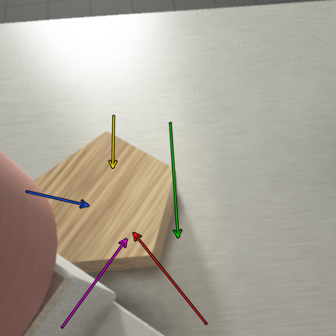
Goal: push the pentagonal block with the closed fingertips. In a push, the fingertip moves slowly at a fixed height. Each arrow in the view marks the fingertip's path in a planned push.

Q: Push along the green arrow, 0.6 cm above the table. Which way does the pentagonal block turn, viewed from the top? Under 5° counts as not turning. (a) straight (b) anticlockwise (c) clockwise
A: c
